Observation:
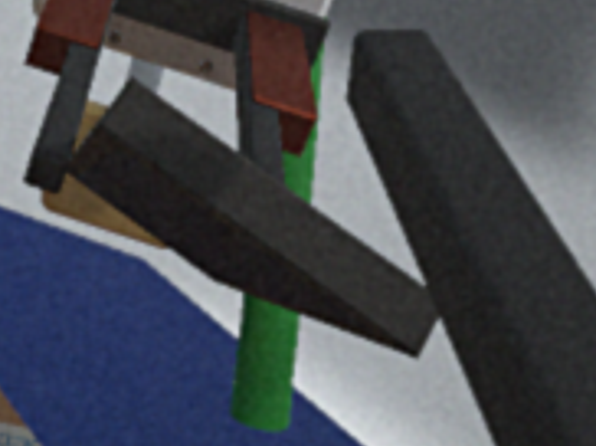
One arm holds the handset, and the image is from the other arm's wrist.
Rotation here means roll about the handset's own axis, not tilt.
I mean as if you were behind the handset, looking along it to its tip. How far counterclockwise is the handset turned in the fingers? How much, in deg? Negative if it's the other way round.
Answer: 17
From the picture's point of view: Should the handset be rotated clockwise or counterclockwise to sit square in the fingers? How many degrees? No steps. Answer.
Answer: 17 degrees counterclockwise
